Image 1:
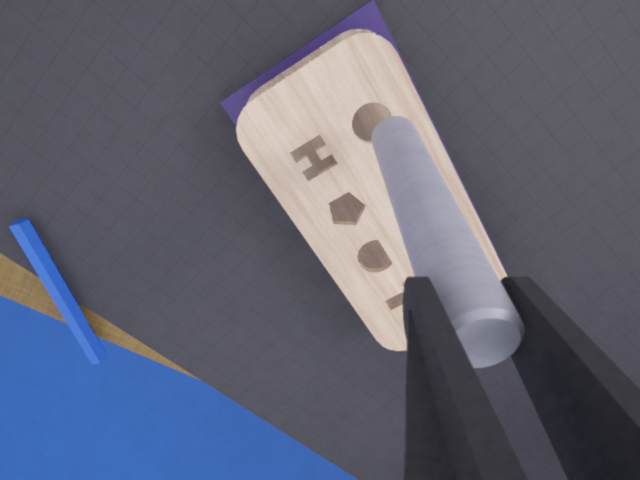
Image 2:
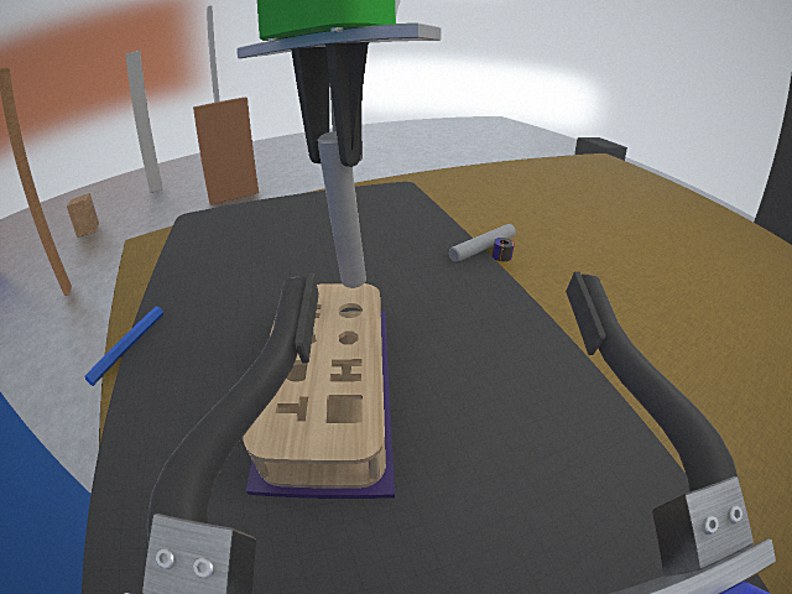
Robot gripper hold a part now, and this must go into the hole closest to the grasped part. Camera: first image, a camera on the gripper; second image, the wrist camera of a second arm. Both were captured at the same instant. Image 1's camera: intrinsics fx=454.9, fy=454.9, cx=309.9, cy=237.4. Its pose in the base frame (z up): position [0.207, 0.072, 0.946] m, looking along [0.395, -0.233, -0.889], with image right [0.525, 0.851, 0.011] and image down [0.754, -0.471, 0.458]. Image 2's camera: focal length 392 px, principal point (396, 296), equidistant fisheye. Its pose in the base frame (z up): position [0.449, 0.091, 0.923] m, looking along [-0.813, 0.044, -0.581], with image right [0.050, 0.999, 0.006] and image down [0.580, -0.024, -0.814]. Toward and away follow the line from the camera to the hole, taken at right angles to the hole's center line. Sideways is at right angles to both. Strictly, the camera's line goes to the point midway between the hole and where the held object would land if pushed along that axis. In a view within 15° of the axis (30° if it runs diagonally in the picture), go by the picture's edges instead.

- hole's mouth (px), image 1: (372, 123)
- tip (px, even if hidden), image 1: (393, 136)
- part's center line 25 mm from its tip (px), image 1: (408, 171)
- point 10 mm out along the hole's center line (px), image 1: (376, 129)
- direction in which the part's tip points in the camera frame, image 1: [-0.02, -0.58, 0.82]
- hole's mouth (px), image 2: (350, 310)
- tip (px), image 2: (354, 281)
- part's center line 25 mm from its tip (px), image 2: (348, 246)
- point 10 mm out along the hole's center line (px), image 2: (349, 297)
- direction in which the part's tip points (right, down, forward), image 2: [0.05, 0.73, 0.68]
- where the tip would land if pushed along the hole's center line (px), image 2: (356, 311)
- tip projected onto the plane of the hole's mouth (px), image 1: (382, 120)

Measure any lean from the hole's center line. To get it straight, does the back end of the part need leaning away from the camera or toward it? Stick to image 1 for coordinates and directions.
Toward the camera

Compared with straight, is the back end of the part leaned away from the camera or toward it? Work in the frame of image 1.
Away from the camera
